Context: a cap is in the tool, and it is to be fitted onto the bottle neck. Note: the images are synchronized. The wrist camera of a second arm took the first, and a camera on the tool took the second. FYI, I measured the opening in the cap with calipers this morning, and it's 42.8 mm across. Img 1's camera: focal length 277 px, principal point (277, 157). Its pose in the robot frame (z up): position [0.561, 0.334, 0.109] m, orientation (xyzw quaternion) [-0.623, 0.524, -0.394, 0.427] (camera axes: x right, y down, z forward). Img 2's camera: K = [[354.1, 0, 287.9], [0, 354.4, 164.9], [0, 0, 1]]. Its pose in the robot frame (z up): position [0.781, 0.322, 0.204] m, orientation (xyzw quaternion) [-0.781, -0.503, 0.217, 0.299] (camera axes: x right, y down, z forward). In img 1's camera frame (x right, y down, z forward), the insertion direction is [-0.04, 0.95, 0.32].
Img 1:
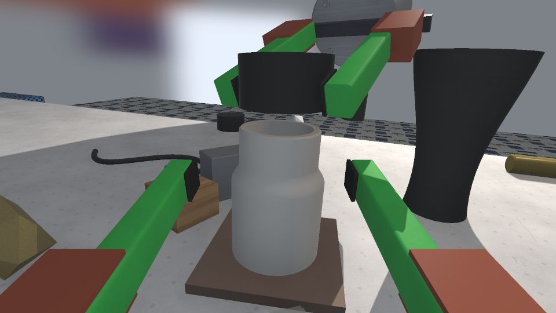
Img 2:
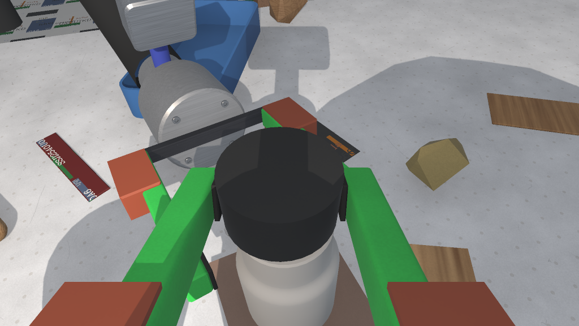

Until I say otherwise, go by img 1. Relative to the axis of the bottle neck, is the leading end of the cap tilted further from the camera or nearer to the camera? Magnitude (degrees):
1° nearer
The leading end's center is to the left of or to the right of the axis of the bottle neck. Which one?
right
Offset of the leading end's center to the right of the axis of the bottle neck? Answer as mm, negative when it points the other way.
+2
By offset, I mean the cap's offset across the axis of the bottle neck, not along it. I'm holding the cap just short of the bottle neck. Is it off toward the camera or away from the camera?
It's off away from the camera.
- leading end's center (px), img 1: (285, 107)
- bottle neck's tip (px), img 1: (280, 127)
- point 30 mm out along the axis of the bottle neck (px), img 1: (283, 65)
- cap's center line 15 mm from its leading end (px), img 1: (285, 76)
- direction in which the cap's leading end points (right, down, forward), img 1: [-0.01, 0.95, 0.30]
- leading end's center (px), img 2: (280, 210)
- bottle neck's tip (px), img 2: (284, 221)
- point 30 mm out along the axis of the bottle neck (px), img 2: (281, 174)
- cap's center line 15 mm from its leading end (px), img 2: (279, 186)
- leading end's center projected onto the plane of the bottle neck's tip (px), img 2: (281, 224)
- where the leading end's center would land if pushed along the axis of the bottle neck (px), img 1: (284, 127)
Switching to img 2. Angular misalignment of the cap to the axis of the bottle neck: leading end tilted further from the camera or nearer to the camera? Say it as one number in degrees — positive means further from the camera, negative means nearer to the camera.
0
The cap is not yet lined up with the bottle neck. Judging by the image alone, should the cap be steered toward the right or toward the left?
Toward the right
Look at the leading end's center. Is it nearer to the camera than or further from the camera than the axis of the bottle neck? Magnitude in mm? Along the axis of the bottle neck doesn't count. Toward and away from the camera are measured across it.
2 mm nearer
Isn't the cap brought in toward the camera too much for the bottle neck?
Yes
